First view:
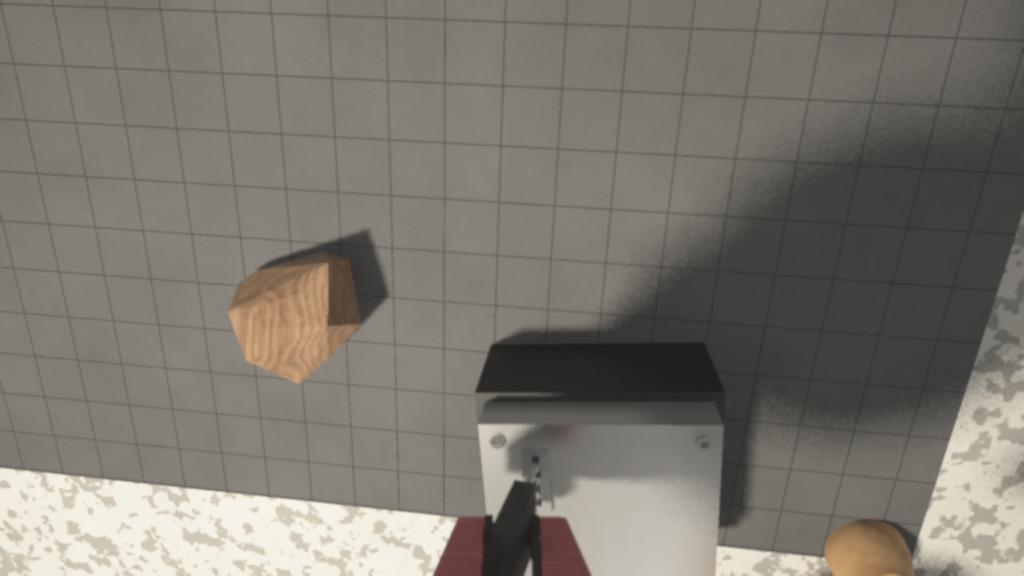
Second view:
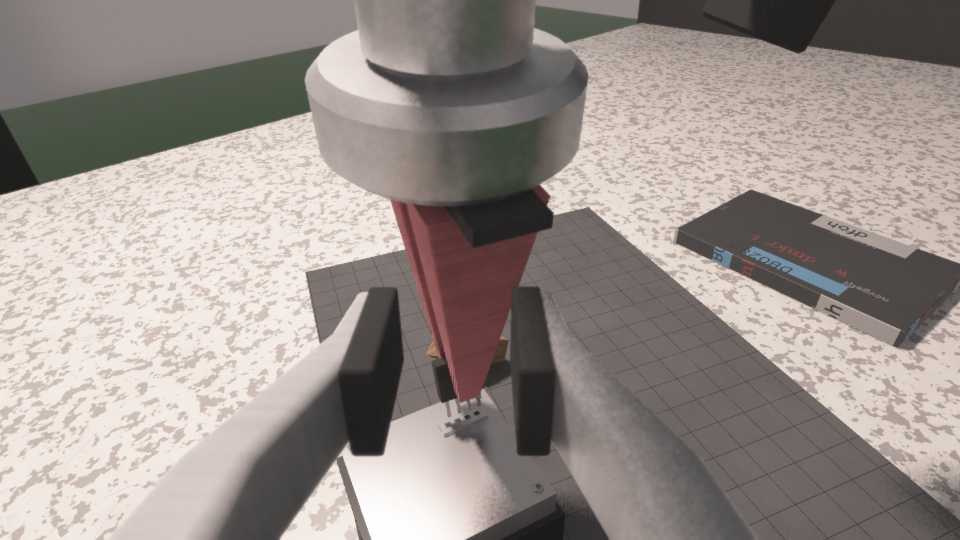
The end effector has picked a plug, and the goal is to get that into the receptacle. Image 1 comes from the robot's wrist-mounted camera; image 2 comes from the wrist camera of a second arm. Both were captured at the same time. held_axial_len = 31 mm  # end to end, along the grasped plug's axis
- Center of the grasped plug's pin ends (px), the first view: (535, 489)
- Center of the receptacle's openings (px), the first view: (536, 481)
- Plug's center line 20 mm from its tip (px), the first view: (515, 535)
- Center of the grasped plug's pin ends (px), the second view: (464, 410)
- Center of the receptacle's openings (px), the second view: (462, 418)
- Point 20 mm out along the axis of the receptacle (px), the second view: (460, 389)
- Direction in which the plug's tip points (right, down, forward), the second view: [0.12, 0.90, 0.43]
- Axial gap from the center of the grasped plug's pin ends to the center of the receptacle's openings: 5 mm
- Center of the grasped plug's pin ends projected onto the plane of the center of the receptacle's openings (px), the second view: (465, 417)
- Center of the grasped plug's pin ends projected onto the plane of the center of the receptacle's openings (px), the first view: (536, 478)

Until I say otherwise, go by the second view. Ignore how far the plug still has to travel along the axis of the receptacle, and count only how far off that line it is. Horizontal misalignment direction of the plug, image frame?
right

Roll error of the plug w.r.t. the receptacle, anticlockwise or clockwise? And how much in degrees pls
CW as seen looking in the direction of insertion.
4° clockwise

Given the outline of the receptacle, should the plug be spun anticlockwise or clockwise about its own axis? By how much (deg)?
4° anticlockwise

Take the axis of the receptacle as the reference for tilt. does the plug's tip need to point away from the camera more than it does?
yes

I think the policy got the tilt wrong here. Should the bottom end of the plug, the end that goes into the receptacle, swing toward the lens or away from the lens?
away

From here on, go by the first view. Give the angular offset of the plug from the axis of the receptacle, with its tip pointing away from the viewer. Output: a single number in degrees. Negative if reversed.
-1

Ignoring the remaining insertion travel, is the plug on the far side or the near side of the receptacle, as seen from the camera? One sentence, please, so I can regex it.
It is on the near side.
